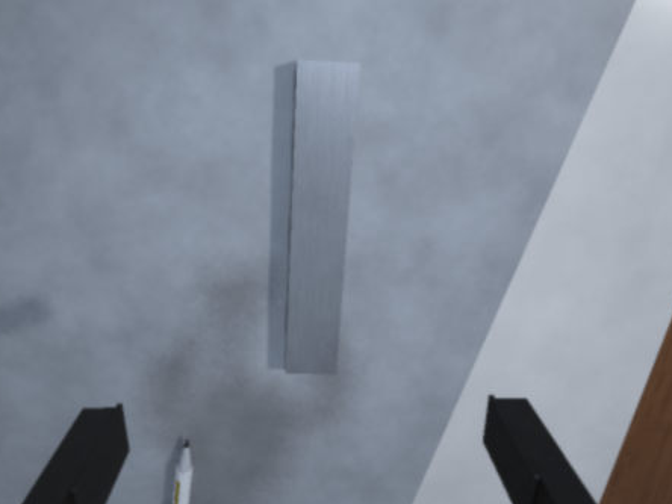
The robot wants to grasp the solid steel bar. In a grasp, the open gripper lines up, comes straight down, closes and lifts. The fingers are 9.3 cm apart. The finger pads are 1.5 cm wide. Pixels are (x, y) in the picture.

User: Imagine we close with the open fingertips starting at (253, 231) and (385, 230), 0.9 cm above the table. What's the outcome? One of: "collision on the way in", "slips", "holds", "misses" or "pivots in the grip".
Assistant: holds
